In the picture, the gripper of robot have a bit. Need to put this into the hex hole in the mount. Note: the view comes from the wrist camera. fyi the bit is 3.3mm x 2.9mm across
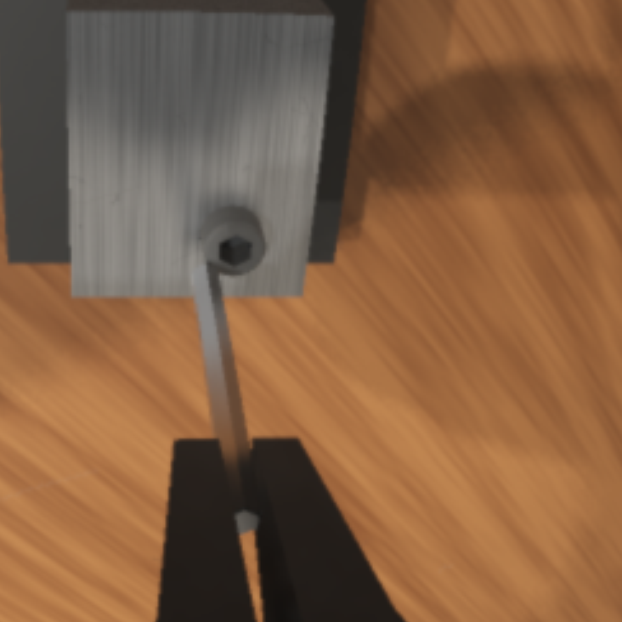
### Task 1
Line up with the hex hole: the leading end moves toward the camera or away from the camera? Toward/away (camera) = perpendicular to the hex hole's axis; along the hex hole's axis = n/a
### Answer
toward

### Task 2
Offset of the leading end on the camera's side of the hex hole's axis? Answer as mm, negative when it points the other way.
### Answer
-2.2

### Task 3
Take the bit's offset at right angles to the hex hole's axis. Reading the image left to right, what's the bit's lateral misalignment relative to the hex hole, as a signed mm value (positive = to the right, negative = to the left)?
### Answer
-3.9 mm

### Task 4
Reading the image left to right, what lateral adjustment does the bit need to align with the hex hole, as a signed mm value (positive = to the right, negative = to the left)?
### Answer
+3.9 mm
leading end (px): (204, 274)
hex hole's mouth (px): (235, 251)
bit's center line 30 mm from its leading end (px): (234, 463)
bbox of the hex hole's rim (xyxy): [218, 235, 251, 266]
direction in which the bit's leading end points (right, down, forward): [0.00, -0.53, 0.85]
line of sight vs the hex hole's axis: 31.6°
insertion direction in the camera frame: [0.00, -0.53, 0.85]

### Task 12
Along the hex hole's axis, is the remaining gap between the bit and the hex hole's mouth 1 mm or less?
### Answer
yes
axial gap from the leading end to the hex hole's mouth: 0.1 mm
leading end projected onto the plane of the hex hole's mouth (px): (204, 274)
